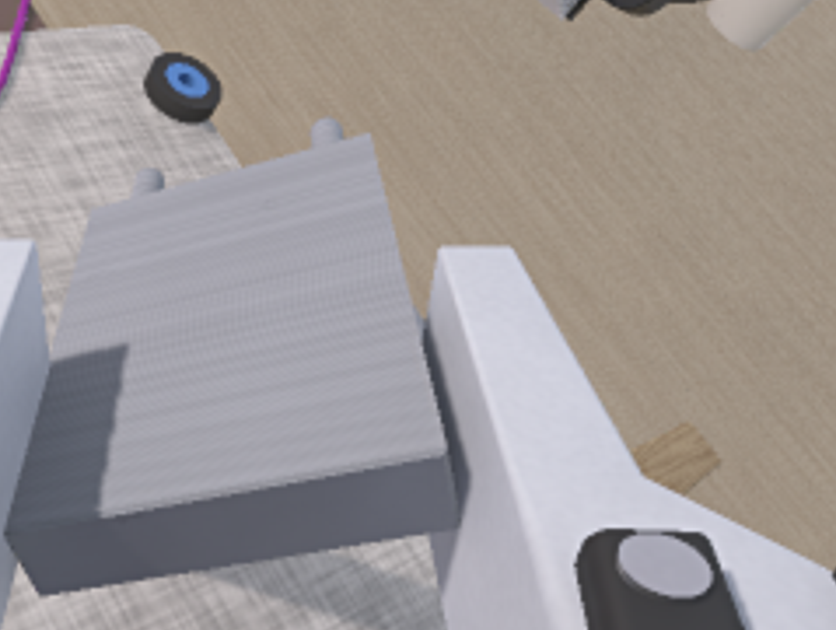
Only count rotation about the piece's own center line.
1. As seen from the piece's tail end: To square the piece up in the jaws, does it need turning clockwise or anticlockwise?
clockwise
